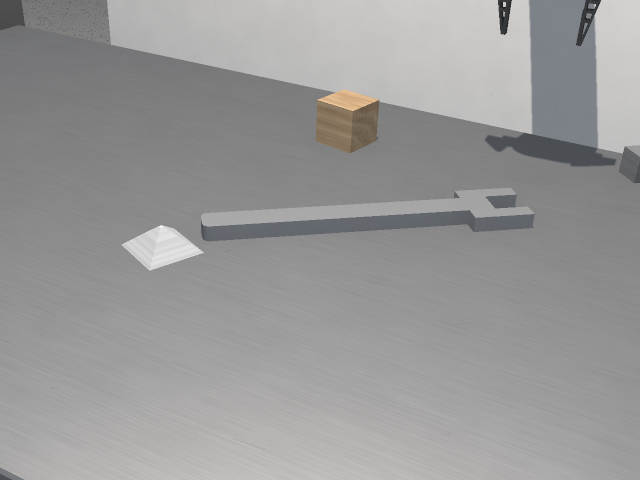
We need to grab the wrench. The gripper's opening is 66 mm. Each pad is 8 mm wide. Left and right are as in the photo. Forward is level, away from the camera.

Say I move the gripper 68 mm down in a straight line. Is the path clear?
Yes
